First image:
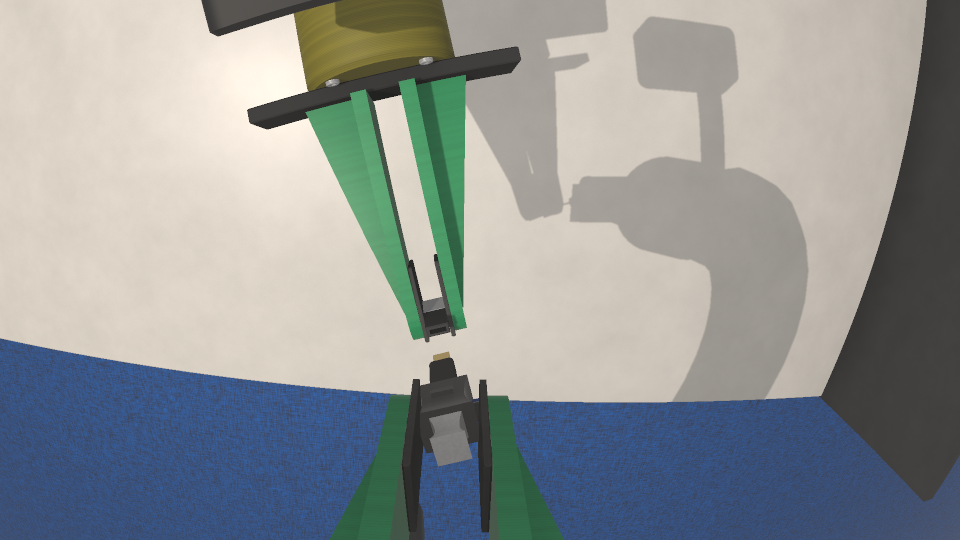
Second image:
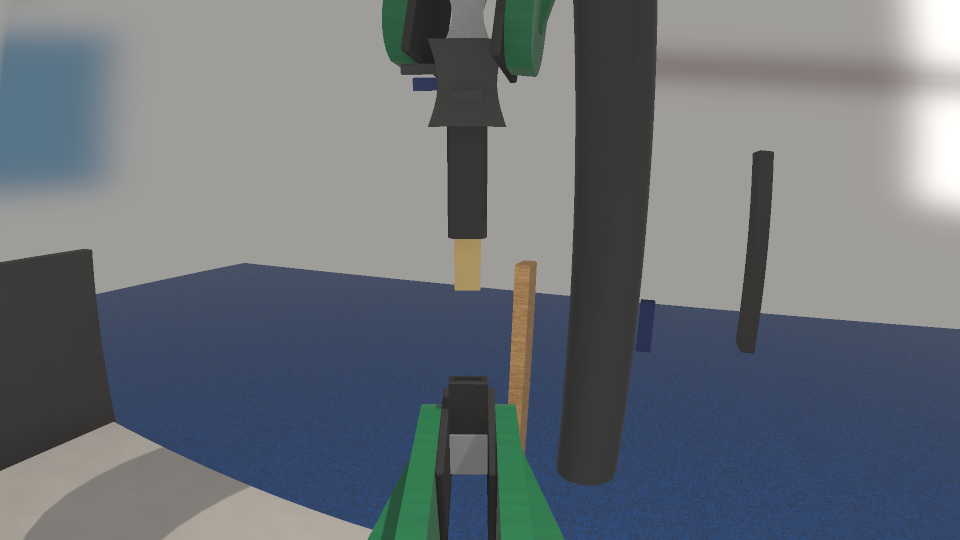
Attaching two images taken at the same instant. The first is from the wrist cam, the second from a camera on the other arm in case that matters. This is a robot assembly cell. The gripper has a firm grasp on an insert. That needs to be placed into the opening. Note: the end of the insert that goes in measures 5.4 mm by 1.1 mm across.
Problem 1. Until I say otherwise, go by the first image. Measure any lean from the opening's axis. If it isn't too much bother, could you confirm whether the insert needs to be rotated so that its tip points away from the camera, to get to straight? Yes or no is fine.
No
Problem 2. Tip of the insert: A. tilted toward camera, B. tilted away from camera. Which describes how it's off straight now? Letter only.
B
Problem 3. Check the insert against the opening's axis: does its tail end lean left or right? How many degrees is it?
left, 1°
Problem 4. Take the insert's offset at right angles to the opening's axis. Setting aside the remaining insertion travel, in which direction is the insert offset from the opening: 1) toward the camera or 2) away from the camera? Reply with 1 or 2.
1
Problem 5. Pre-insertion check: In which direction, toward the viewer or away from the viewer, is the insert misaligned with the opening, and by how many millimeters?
Toward the viewer, 1.8 mm
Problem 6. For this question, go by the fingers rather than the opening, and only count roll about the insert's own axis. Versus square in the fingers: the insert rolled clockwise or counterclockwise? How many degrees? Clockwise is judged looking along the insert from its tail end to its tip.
counterclockwise, 13°
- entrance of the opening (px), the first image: (438, 330)
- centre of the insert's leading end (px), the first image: (441, 354)
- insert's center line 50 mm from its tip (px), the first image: (449, 428)
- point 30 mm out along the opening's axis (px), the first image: (445, 374)
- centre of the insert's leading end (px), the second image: (467, 289)
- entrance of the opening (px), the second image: (468, 378)
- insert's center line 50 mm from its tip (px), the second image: (467, 40)
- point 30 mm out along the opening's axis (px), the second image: (467, 243)
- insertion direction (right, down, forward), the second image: [0.00, 0.99, 0.17]
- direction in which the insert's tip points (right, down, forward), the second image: [-0.01, 0.94, 0.33]
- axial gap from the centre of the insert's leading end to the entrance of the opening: 20.6 mm
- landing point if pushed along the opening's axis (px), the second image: (468, 381)
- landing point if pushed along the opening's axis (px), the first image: (436, 326)
